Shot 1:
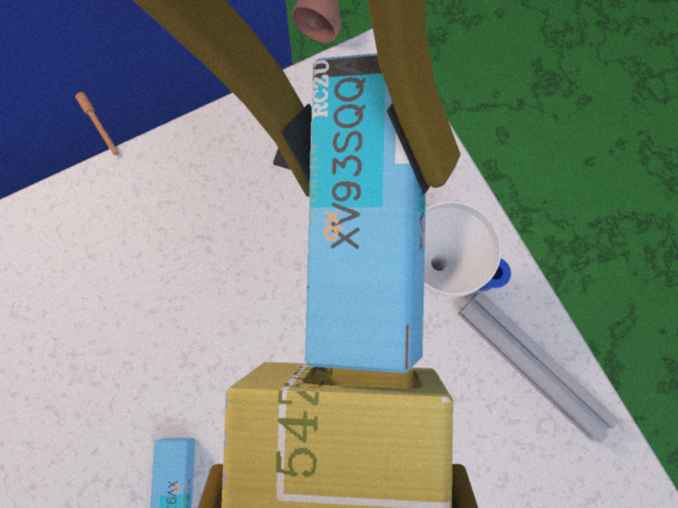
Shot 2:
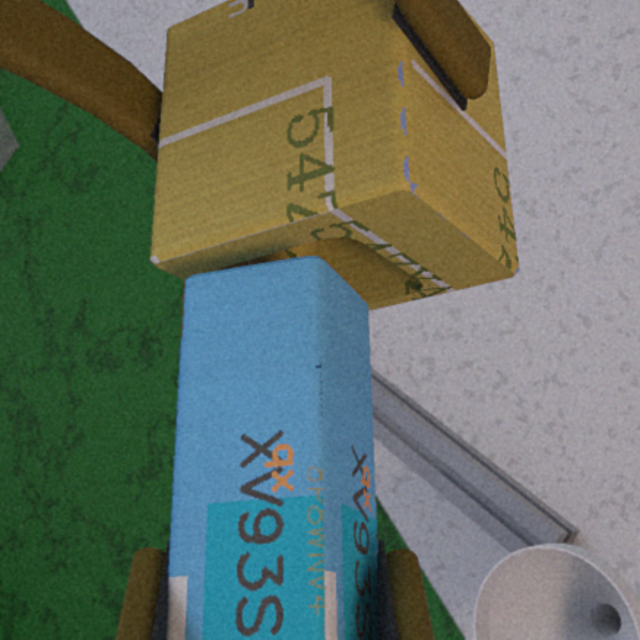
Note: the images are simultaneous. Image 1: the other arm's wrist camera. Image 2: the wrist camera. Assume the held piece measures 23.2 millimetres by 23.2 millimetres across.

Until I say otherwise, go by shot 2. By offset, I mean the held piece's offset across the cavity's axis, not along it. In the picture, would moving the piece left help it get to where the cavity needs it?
No

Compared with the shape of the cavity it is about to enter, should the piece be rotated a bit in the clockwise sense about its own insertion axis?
No

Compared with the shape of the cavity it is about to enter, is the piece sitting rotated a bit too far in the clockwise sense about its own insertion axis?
Yes

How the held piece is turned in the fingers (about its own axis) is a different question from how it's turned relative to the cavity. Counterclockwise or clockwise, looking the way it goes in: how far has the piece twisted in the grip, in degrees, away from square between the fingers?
counterclockwise, 24 degrees

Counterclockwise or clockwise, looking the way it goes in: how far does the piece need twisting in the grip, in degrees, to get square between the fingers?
clockwise, 24 degrees

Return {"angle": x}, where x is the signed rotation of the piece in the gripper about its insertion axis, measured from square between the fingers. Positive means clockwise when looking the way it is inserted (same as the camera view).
{"angle": -24}

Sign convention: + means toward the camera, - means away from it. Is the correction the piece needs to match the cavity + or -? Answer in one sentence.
The correction is -.

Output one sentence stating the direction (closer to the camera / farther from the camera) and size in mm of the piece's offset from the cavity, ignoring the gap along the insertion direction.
The piece is 8 mm closer to the camera.
